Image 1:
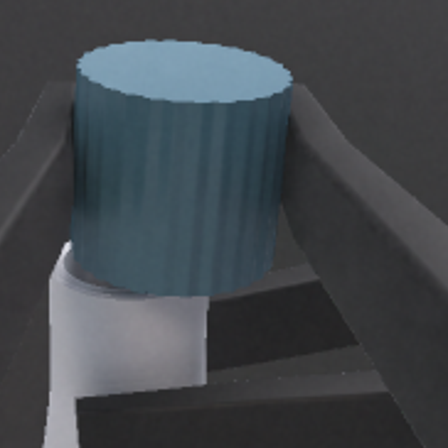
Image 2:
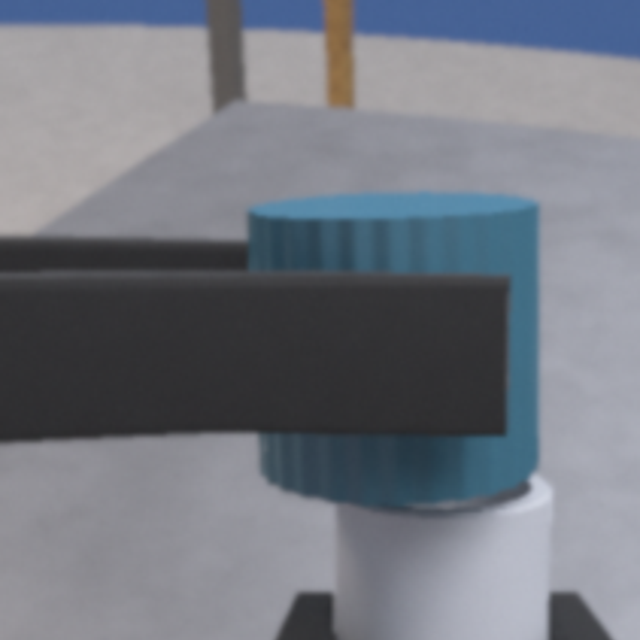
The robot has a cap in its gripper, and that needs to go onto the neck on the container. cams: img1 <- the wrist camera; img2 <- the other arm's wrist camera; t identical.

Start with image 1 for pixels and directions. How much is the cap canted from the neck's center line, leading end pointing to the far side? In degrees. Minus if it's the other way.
+1
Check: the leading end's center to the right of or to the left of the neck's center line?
right
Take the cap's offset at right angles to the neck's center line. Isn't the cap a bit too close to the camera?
Yes
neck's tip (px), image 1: (128, 260)
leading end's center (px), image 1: (171, 249)
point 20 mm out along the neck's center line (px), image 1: (129, 138)
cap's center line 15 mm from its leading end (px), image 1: (178, 156)
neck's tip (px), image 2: (443, 484)
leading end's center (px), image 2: (399, 463)
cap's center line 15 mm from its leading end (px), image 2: (396, 327)
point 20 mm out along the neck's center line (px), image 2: (445, 309)
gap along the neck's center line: 3.9 mm
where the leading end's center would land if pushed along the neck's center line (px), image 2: (399, 498)
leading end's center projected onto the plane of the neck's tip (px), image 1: (171, 272)
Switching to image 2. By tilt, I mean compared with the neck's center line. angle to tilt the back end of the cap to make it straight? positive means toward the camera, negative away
-3°
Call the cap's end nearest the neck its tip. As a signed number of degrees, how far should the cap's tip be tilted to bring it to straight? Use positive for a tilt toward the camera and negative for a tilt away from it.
+3°
